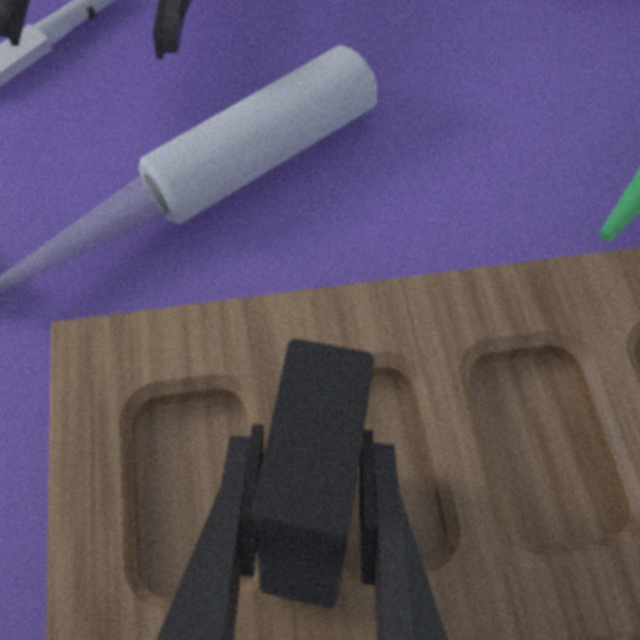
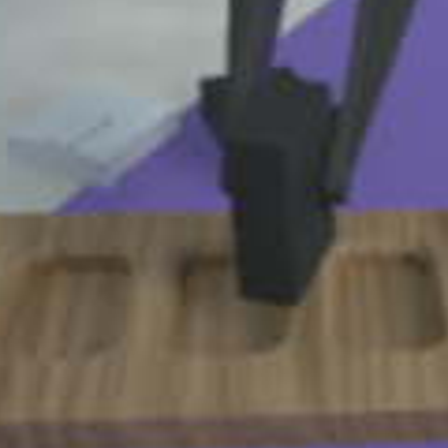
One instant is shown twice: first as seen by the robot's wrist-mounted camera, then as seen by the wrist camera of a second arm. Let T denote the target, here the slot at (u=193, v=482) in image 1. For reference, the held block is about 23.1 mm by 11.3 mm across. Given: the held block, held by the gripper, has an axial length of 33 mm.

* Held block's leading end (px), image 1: [311, 517]
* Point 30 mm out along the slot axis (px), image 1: [169, 407]
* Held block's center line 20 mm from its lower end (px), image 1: [314, 468]
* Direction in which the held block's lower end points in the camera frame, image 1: [0.03, 0.64, 0.76]
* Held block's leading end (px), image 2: [288, 265]
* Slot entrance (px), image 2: [383, 291]
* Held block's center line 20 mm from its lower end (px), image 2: [283, 174]
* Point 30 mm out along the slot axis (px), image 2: [388, 147]
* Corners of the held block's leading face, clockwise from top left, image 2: [281, 226], [337, 235], [296, 309], [236, 298]
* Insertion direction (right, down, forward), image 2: [-0.07, 0.84, 0.53]
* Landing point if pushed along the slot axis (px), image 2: [288, 268]
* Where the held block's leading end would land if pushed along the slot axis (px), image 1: [311, 519]

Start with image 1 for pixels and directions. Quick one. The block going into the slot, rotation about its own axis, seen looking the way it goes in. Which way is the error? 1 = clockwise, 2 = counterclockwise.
1

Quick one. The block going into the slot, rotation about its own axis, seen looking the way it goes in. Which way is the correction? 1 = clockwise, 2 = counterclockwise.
2

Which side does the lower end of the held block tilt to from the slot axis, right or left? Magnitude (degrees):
2° left

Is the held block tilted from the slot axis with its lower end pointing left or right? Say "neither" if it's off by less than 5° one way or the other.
neither

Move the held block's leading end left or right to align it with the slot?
Left

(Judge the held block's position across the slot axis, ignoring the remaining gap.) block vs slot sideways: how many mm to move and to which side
16.6 mm, left

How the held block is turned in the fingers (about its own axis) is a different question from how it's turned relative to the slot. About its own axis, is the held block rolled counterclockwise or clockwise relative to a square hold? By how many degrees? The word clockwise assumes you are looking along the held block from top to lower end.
8° clockwise

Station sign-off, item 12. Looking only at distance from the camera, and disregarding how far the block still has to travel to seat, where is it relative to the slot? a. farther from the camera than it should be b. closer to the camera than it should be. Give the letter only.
b

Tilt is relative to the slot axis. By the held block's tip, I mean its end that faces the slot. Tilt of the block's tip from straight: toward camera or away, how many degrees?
Toward, 2°

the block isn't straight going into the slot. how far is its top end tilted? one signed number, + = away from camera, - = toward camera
+2°

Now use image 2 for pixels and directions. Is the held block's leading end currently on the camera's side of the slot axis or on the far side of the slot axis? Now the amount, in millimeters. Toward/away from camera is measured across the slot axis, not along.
7.2 mm to the far side

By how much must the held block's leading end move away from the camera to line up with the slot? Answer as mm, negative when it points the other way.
-7.2
